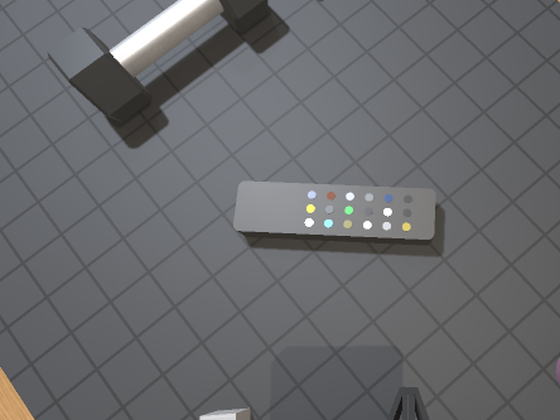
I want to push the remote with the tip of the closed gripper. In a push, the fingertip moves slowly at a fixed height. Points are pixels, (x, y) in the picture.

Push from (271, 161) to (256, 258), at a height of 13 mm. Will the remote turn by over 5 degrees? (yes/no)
yes
